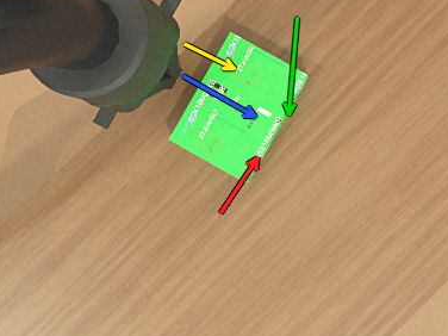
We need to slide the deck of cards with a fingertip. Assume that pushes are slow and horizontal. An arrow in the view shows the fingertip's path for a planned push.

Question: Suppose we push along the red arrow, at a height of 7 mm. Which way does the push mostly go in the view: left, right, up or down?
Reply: up

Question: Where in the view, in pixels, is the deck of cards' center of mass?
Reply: (239, 107)

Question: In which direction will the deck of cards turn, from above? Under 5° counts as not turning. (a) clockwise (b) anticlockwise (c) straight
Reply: b
